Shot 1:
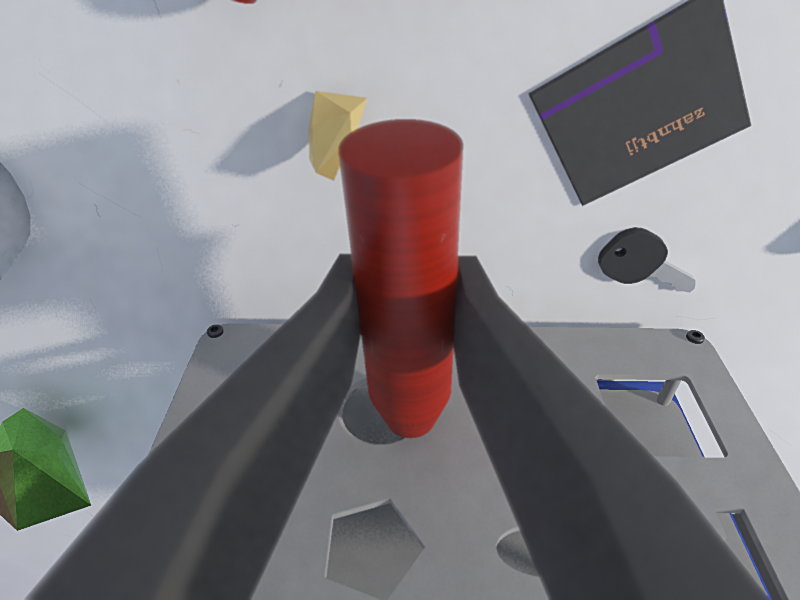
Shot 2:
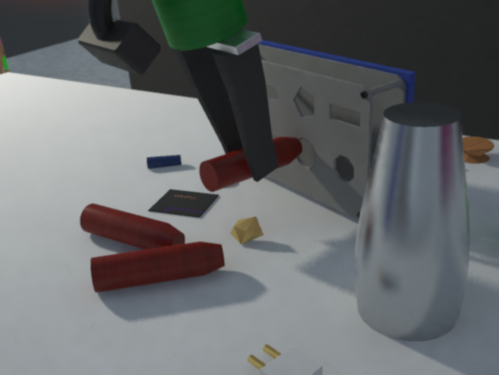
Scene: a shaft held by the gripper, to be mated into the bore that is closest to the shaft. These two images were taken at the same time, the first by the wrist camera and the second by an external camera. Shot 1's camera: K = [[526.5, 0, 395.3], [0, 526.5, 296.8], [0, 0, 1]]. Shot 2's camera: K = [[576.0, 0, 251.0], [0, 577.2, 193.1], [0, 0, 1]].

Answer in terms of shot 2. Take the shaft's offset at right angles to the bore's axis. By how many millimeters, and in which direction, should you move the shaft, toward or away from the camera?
6.5 mm toward the camera
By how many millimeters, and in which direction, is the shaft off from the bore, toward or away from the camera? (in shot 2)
6.5 mm away from the camera
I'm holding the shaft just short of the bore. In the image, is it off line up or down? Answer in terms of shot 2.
up
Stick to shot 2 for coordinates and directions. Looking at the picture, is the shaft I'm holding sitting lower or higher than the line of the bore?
higher
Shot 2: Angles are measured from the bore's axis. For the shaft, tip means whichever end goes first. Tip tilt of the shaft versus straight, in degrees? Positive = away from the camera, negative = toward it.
+2.4°
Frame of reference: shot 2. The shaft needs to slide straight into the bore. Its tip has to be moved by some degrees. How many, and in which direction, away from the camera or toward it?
2.4 degrees, toward the camera.
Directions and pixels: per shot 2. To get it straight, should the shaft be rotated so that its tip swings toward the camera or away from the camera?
Toward the camera
